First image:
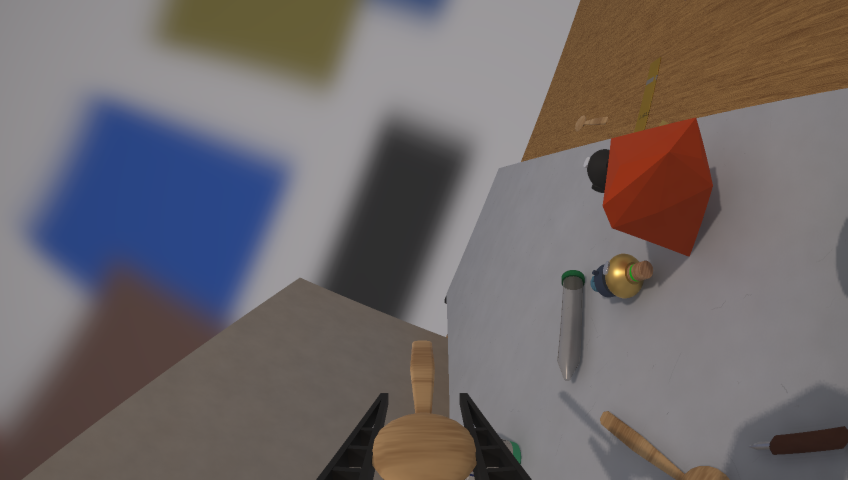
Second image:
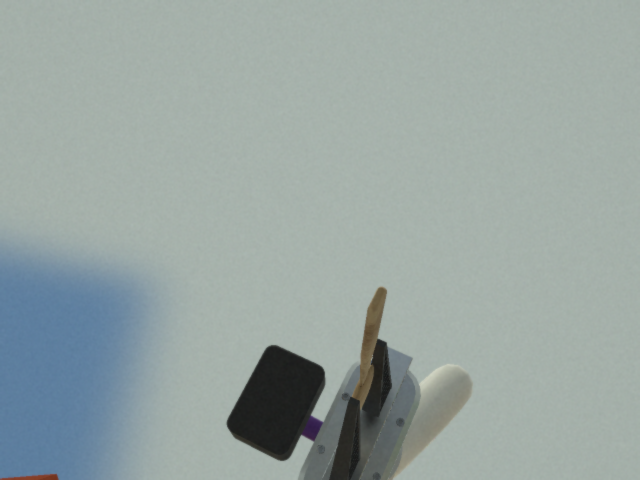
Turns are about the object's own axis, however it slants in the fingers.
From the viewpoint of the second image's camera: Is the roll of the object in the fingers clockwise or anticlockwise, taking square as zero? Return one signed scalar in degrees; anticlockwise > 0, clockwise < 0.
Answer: 0.0
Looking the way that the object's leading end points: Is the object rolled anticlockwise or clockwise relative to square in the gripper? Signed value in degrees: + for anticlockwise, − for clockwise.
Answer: 0.0
